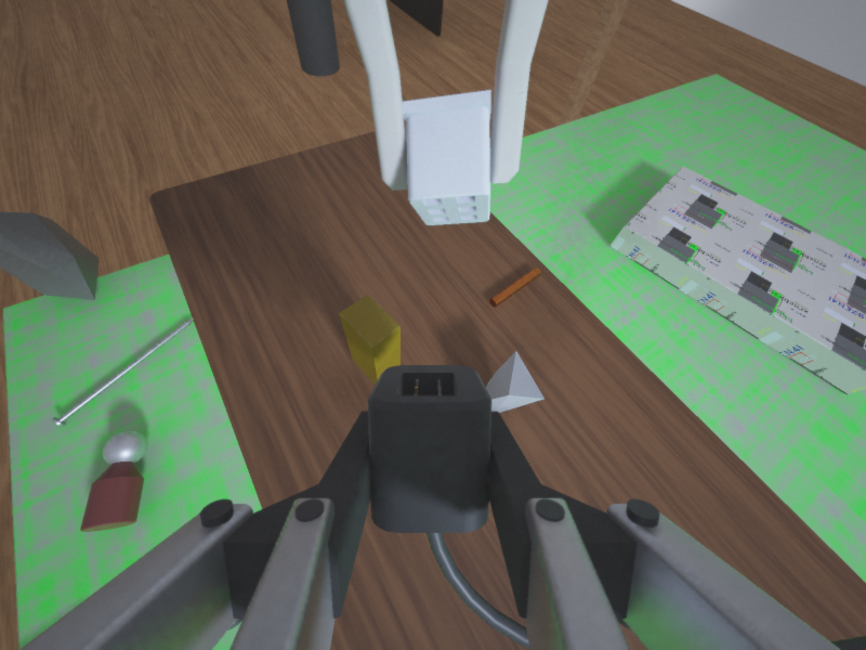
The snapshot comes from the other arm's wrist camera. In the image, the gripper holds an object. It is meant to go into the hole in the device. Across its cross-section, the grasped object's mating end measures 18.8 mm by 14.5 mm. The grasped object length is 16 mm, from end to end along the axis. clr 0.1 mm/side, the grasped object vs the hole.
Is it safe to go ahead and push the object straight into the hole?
Not yet. Swing the object's back end 5° to the near side, pivoting on its leading end. Roll it 10° counterclockwise, as seen from its back end. Shift the object 5.5 mm left and 13.0 mm to the far side. Then guide it straight in.

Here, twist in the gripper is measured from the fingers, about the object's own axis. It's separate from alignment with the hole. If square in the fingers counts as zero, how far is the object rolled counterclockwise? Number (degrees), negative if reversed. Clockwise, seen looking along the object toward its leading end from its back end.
-9
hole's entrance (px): (428, 382)
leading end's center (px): (453, 212)
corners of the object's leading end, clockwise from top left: (406, 200), (490, 193), (489, 221), (425, 225)
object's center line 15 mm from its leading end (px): (451, 134)
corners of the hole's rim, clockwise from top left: (402, 372), (454, 372), (460, 395), (395, 395)
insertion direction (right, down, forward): [0.00, 0.99, 0.14]
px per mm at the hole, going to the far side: 1.2
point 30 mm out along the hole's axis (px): (427, 263)
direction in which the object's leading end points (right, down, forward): [0.02, 1.00, 0.06]
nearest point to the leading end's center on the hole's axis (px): (427, 223)
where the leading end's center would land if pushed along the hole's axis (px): (451, 401)
